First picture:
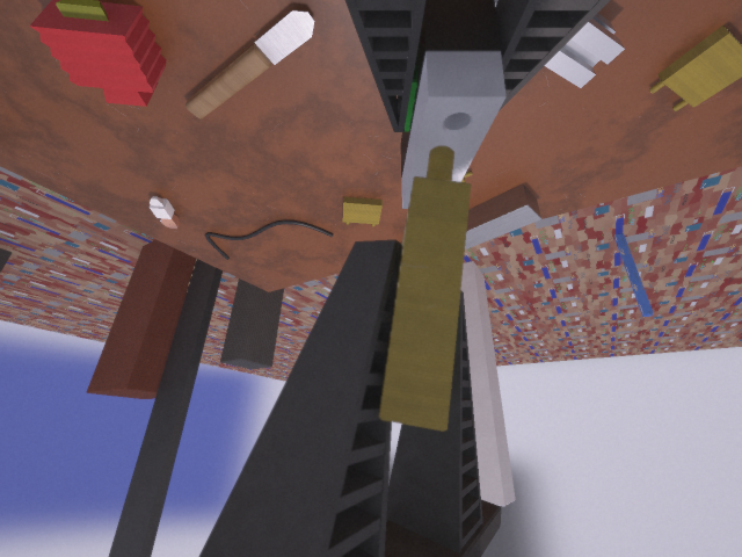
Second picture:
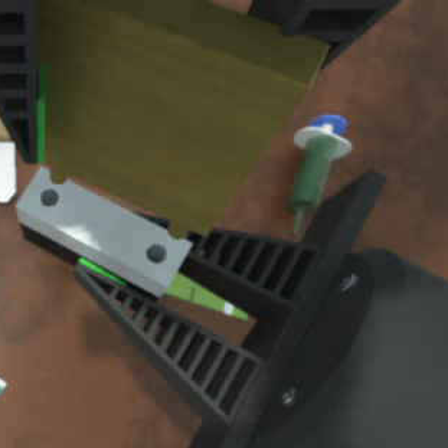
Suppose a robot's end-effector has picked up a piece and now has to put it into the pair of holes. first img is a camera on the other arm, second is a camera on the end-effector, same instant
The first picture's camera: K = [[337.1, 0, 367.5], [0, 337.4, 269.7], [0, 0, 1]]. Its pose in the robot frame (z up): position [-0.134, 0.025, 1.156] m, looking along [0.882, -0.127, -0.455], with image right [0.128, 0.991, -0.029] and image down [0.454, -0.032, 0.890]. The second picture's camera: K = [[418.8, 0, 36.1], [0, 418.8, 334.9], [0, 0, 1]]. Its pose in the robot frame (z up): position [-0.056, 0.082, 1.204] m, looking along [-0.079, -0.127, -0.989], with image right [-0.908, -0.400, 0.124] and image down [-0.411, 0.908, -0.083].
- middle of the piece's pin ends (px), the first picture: (430, 192)
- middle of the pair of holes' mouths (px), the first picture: (439, 168)
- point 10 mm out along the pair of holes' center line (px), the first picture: (442, 205)
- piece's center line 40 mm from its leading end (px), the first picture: (408, 362)
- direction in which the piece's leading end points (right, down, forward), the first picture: [0.16, -0.96, 0.23]
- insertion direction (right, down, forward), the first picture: [0.00, -0.97, 0.25]
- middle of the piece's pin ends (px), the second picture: (115, 204)
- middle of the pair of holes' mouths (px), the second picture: (101, 224)
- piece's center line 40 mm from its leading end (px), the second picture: (157, 60)
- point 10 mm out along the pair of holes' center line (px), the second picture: (104, 207)
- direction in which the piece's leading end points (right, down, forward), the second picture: [0.01, 0.31, 0.95]
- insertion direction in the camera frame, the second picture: [0.08, 0.17, 0.98]
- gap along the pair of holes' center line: 7.5 mm
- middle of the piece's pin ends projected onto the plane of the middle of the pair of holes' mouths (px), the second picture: (113, 218)
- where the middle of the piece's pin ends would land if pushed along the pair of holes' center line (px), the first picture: (428, 164)
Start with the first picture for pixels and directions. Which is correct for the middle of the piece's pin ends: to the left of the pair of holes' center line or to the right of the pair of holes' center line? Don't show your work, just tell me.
left
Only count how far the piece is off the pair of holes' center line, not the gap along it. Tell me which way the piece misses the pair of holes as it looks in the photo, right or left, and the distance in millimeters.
Left, 2.7 millimeters
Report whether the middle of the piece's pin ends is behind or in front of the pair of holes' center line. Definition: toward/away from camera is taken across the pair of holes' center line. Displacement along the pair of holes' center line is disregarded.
in front
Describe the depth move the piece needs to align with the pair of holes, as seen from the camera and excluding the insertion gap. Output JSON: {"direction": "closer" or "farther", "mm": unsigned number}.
{"direction": "farther", "mm": 2.4}
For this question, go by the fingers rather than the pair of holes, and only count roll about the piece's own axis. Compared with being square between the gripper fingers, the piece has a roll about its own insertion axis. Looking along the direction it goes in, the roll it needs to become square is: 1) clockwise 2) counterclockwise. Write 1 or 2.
2
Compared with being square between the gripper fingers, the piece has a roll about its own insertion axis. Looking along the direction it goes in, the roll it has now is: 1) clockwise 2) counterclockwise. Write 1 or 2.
1
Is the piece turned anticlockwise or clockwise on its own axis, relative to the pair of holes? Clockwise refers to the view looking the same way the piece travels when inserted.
anticlockwise
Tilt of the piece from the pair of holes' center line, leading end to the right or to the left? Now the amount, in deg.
right, 9.1°
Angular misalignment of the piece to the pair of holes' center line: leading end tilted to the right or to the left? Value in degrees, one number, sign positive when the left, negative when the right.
-9.1
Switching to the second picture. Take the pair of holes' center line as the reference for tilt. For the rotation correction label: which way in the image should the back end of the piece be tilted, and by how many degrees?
Left, 2.5°
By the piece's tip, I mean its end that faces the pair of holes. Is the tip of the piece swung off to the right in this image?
No.
